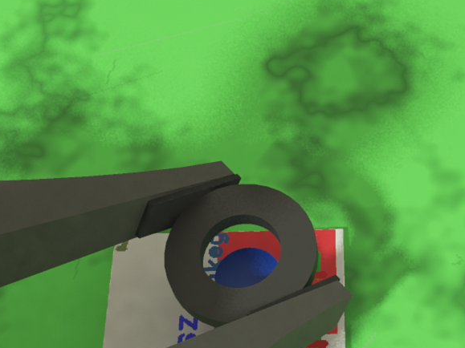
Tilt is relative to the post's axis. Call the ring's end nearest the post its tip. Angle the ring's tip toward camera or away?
toward

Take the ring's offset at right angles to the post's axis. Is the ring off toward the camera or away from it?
away

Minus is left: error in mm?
-0.6 mm

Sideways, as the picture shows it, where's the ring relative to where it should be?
Too far left

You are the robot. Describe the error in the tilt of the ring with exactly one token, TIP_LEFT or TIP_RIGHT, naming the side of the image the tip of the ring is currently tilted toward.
TIP_RIGHT

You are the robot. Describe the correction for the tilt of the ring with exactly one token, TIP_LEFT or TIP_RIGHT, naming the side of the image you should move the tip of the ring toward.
TIP_LEFT
